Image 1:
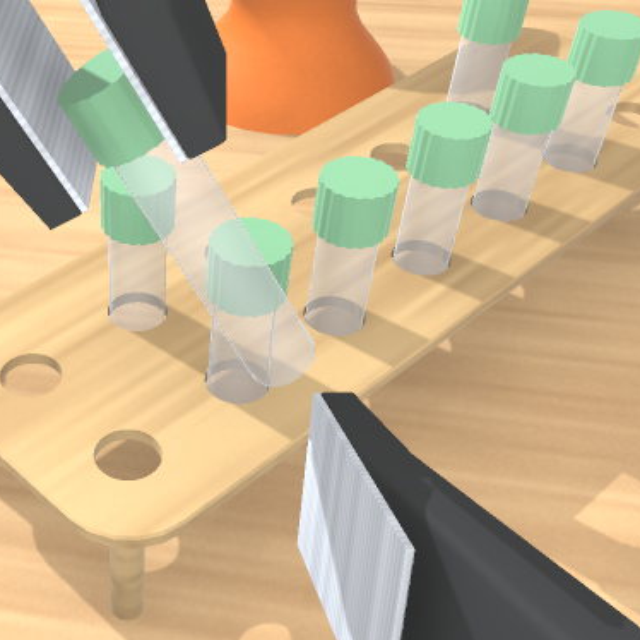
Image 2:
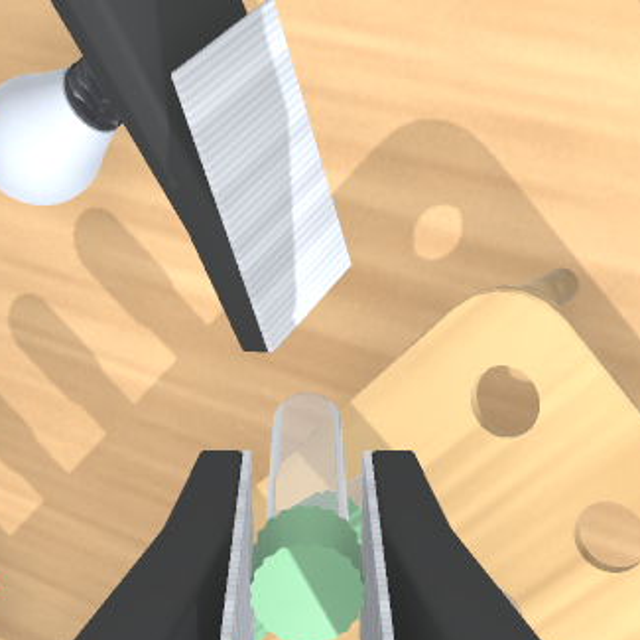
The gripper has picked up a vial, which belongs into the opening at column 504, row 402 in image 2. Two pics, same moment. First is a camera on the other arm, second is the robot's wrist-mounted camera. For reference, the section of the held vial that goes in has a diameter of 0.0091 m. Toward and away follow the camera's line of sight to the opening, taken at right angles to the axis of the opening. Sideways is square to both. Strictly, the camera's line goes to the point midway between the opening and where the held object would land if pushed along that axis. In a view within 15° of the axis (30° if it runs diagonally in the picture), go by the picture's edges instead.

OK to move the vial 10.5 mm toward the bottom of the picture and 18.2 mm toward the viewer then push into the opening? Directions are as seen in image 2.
Not yet. Tilt the vial's tail end 20° toward the top of the picture and 24° away from the viewer, pivoting on its tip. Then make that move, and push it straight in.
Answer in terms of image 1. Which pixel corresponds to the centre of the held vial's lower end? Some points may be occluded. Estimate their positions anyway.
x=285, y=364
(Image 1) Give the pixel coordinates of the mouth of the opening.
x=127, y=454
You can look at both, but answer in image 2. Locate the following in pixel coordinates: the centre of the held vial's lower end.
x=307, y=422
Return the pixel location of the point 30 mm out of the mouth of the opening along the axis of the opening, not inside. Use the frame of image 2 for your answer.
x=404, y=465
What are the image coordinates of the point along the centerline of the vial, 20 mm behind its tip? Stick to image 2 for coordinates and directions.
x=307, y=484
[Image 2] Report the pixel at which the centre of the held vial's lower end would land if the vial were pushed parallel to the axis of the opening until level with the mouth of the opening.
x=367, y=392
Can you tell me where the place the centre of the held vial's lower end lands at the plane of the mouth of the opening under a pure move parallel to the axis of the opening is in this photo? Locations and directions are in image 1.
x=273, y=449
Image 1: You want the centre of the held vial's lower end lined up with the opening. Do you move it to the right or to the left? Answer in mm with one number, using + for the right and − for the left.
-20.8
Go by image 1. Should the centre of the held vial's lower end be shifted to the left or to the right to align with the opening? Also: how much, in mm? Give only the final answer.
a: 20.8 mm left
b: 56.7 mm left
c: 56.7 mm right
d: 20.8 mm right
a
